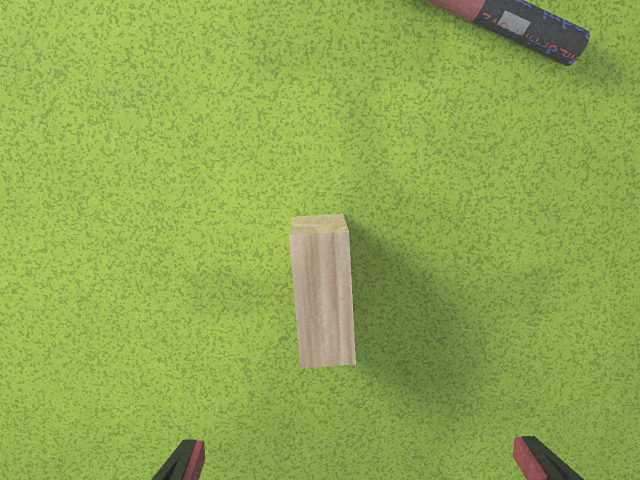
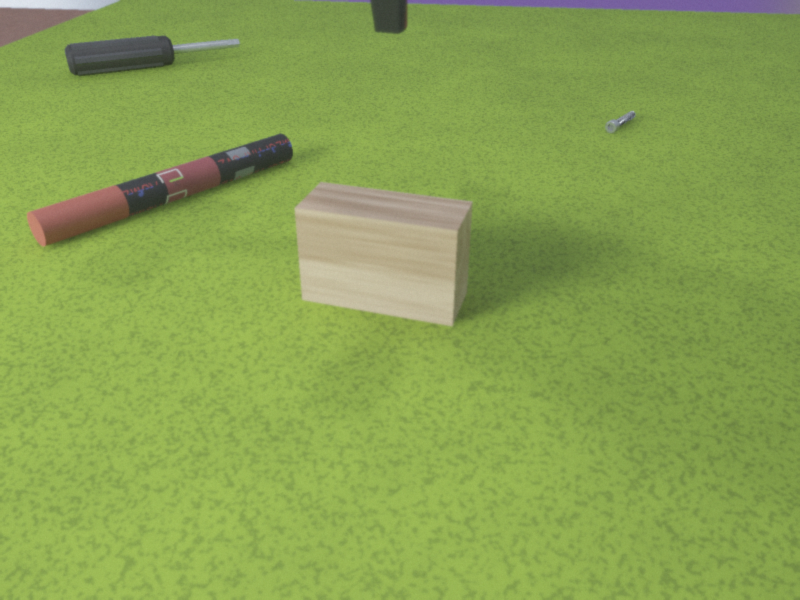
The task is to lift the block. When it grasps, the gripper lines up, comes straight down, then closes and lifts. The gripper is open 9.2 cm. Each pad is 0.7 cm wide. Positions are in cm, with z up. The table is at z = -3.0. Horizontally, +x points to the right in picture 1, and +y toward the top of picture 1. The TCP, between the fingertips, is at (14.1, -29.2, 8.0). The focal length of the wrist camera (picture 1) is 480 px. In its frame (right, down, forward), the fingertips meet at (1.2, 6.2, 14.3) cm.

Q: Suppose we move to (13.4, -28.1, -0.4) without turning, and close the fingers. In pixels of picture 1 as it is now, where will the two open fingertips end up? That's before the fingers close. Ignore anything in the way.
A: (228, 307) and (426, 305)

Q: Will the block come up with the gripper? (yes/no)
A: yes

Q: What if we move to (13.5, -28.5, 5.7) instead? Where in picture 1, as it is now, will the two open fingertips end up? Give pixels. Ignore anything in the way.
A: (201, 385) and (470, 383)

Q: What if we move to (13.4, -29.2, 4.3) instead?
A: (209, 381) and (454, 379)

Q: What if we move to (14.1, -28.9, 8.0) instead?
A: (204, 440) and (513, 437)
